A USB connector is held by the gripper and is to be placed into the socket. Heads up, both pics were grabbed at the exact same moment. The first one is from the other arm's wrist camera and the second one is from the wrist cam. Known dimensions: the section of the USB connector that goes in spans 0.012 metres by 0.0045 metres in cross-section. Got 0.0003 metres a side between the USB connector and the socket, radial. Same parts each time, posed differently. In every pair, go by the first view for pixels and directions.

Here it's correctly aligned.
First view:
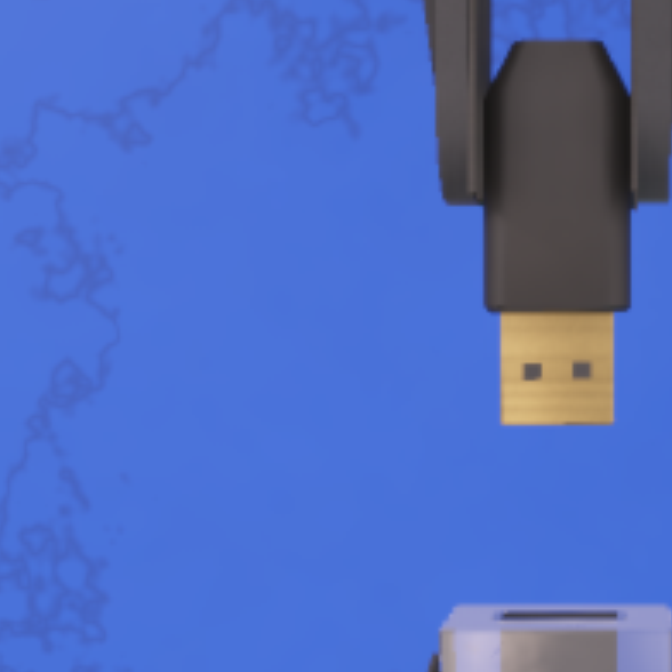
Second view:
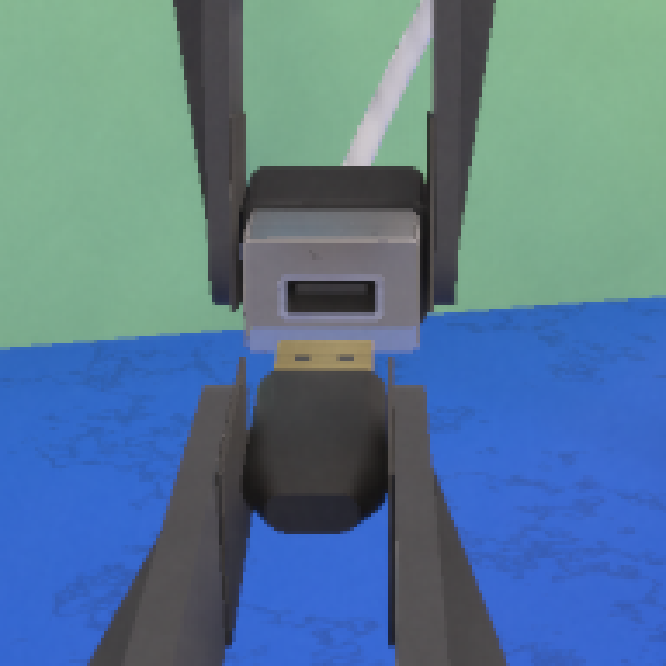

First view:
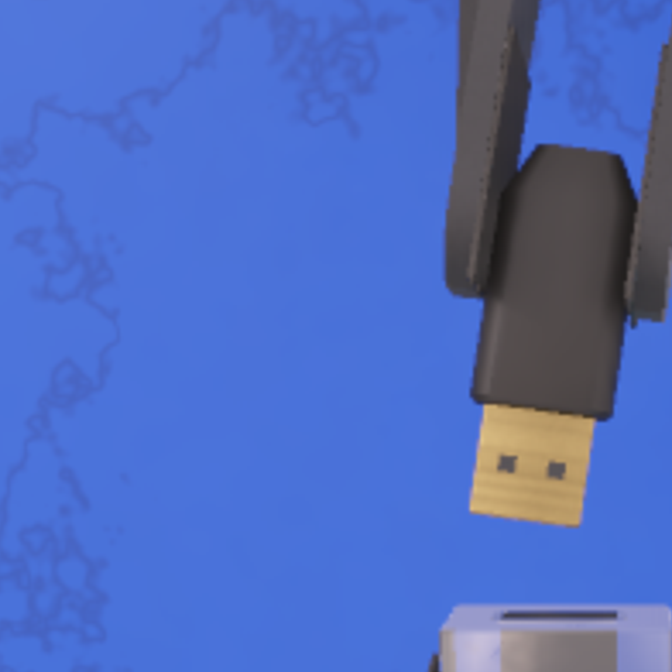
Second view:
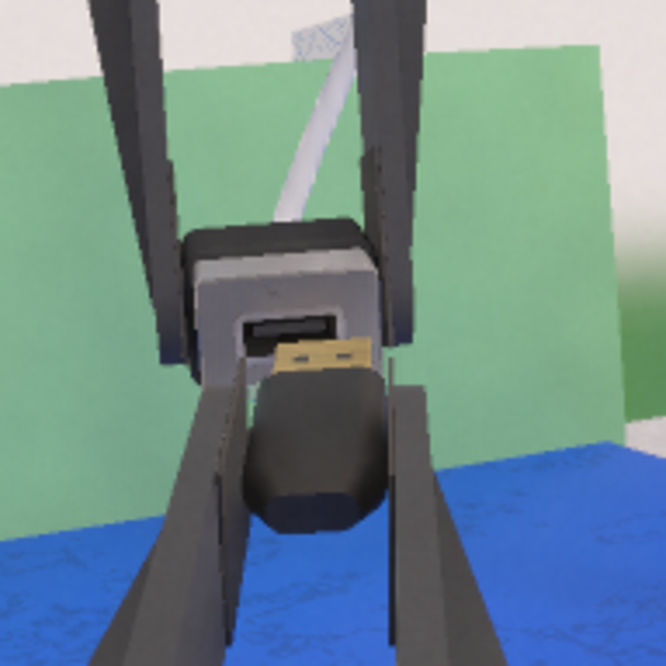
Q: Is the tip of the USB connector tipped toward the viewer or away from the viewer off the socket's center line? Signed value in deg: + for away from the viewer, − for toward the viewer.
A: -8
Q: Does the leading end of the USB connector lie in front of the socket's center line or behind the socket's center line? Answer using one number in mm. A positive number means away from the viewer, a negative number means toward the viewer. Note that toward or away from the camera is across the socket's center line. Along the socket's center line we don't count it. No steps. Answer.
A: 0.6
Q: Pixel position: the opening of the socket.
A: (559, 616)

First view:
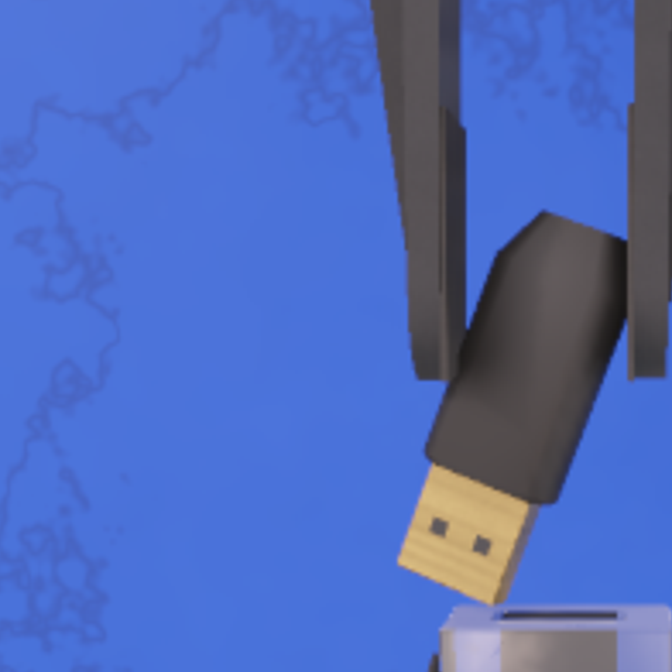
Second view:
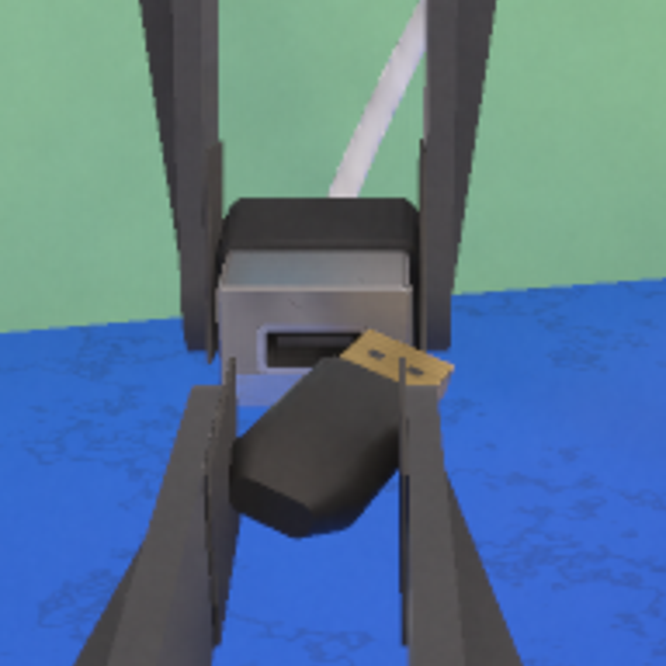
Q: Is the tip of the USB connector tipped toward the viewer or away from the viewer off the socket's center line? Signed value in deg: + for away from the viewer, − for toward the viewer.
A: 3
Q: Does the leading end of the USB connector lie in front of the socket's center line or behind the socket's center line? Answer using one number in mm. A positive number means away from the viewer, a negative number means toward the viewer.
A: 1.0
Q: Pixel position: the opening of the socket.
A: (559, 616)

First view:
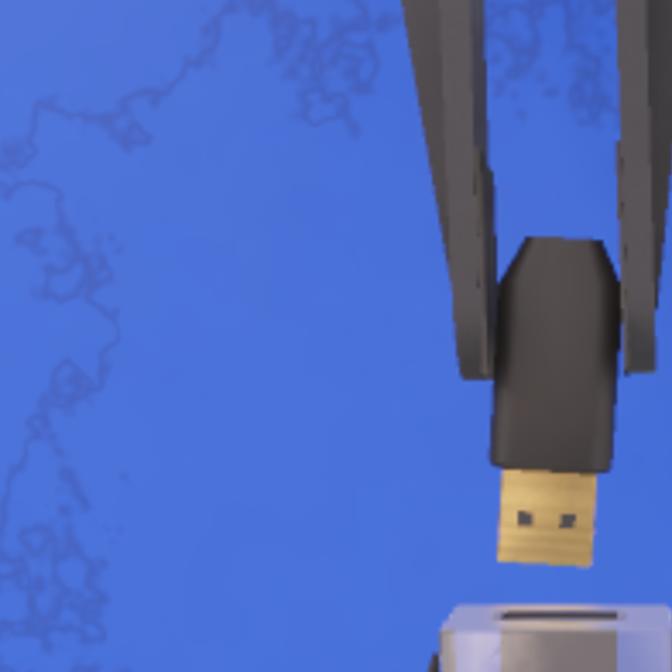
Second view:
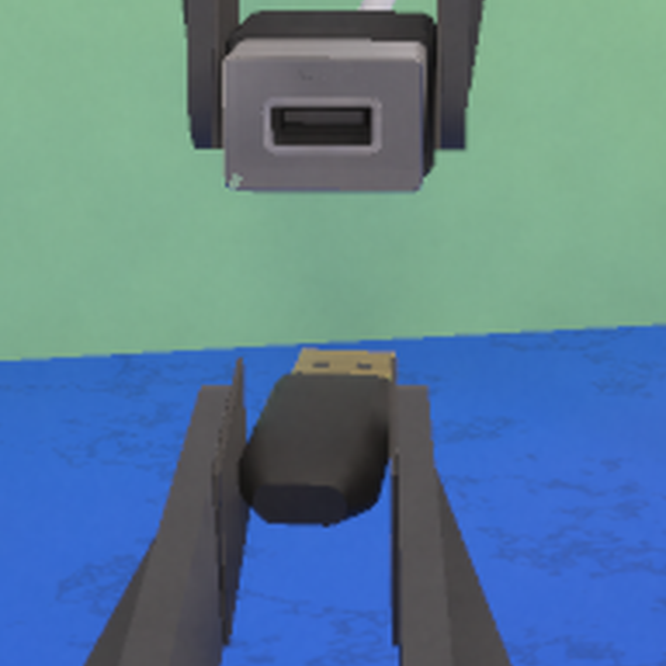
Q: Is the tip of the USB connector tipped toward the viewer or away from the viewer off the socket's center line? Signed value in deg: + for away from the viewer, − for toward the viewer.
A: 0
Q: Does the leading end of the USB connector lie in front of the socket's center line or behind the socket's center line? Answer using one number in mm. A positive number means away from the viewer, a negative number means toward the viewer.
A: 30.8
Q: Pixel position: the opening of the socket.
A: (559, 616)

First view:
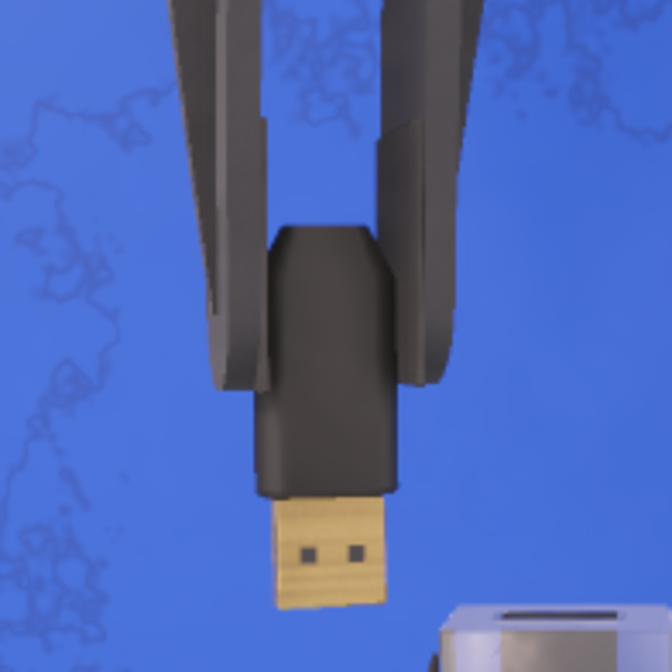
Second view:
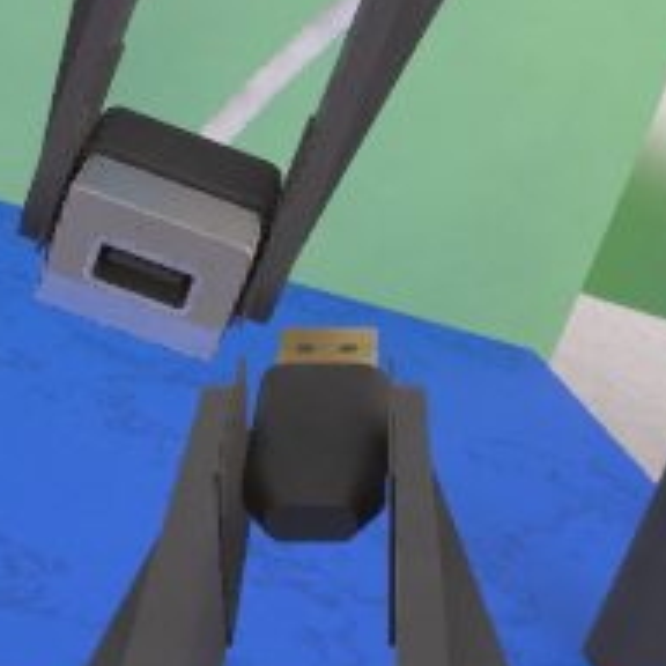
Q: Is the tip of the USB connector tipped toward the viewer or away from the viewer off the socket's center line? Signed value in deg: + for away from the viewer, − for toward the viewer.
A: -3
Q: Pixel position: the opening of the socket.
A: (559, 616)

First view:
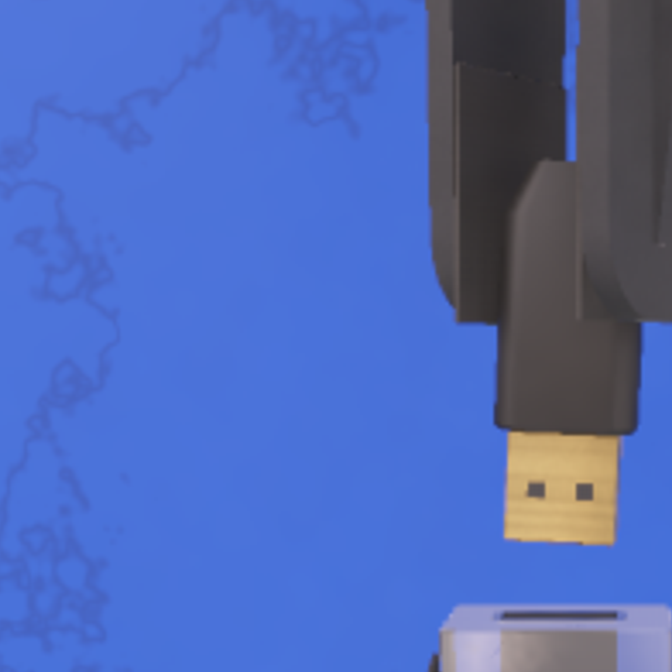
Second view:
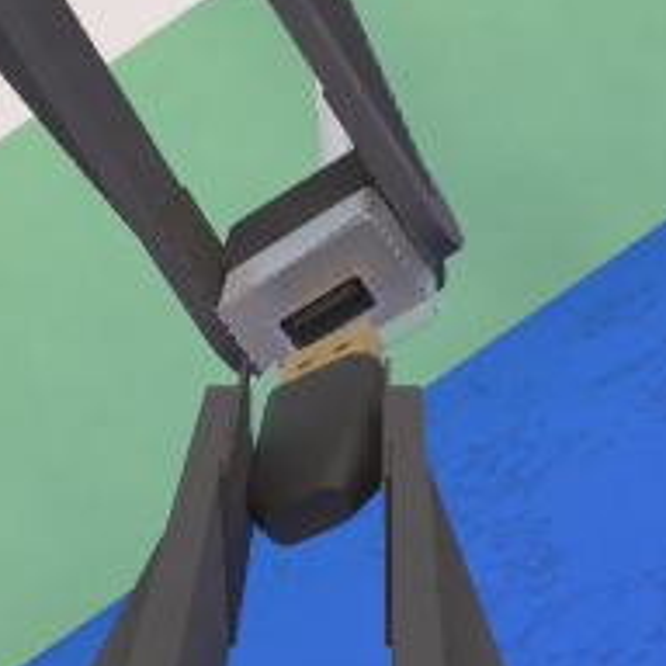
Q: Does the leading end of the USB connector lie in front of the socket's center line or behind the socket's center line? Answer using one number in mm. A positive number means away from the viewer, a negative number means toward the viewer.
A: 2.4
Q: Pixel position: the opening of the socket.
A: (559, 616)
